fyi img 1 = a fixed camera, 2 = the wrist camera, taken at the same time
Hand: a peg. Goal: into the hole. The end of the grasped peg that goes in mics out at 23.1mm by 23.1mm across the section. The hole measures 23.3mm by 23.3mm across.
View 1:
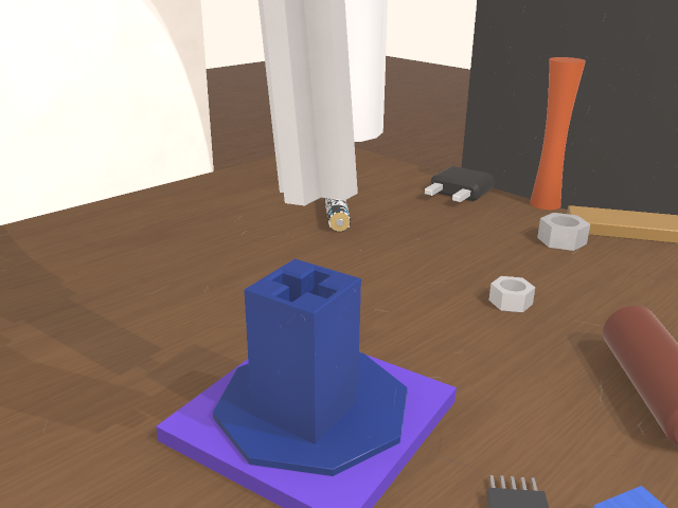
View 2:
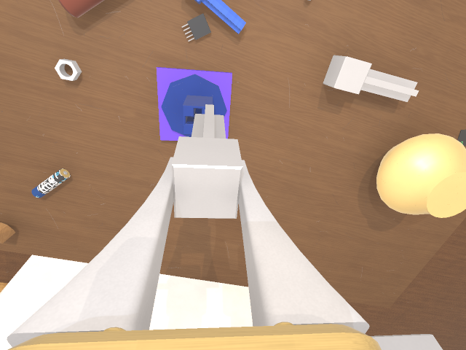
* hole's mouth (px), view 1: (303, 283)
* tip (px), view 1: (318, 192)
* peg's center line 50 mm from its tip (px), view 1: (301, 11)
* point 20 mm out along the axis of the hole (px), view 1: (302, 229)
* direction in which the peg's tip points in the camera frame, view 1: [0.07, 0.93, 0.37]
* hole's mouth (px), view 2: (197, 121)
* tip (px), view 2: (209, 118)
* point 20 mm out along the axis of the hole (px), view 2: (196, 127)
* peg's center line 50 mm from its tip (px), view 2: (208, 146)
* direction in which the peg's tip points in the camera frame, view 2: [-0.07, -0.54, 0.84]
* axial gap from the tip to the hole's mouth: 38.9 mm
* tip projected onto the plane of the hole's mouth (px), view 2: (209, 107)
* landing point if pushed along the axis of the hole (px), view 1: (318, 308)
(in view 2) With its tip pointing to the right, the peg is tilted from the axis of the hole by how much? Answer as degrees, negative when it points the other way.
1
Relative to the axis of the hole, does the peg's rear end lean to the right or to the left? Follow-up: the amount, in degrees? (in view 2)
left, 1°
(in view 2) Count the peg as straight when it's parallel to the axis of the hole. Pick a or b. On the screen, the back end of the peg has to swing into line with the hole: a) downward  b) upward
b
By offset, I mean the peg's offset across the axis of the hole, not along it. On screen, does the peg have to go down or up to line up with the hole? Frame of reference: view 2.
Down
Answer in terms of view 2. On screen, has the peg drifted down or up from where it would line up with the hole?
Up
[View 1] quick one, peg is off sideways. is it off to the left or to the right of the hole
to the right
